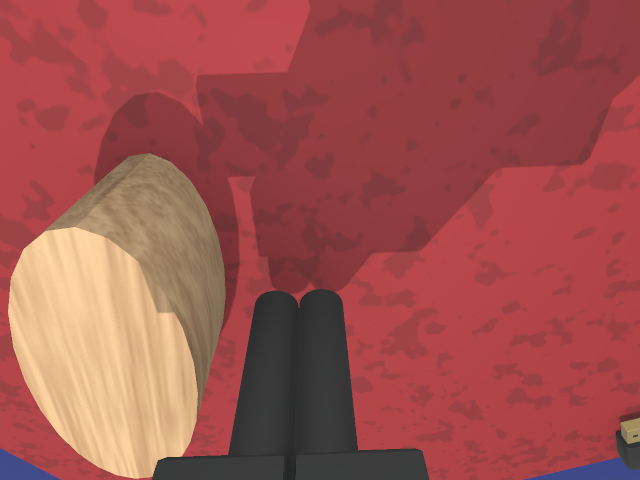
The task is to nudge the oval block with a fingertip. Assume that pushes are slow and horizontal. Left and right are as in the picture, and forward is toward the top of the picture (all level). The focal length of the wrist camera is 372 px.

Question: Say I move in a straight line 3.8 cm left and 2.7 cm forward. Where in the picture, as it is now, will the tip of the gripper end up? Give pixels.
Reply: (149, 240)

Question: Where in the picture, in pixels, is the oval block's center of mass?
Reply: (141, 331)

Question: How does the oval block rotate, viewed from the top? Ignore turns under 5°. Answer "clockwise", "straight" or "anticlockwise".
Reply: anticlockwise
